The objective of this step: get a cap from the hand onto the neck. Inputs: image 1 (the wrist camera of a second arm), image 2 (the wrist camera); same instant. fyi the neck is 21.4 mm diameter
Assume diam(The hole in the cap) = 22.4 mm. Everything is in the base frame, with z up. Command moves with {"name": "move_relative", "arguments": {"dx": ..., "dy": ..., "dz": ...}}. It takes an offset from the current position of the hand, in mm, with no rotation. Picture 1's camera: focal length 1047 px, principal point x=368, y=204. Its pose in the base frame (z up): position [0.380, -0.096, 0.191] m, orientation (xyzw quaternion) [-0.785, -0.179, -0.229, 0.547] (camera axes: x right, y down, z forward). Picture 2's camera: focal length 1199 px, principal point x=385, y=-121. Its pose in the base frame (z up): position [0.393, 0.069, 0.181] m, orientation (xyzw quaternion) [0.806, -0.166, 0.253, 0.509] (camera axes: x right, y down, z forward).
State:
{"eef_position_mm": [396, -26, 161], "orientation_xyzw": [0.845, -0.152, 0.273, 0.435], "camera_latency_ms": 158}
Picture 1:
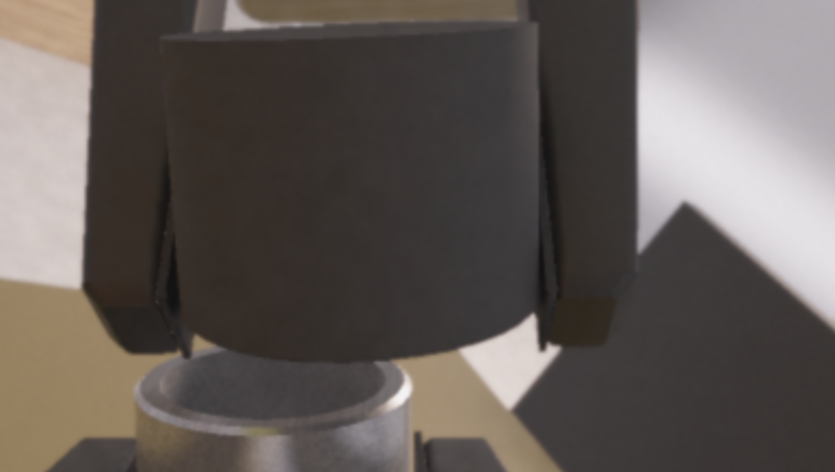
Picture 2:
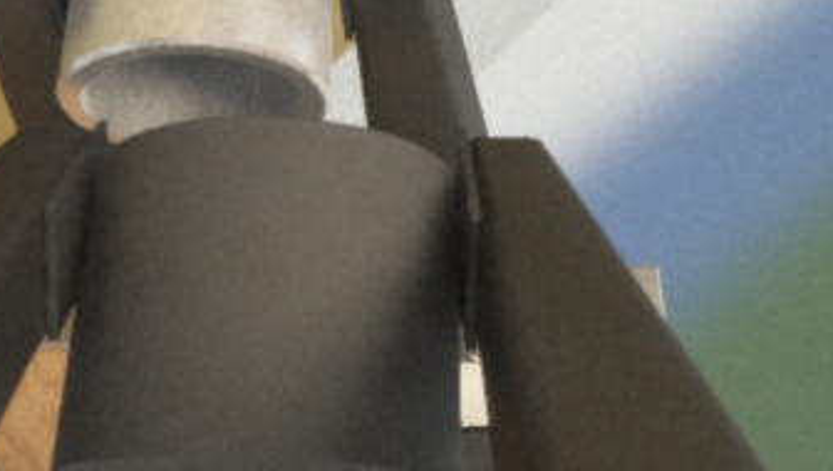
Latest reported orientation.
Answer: [0.845, -0.152, 0.273, 0.435]

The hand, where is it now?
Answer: [396, -26, 161]
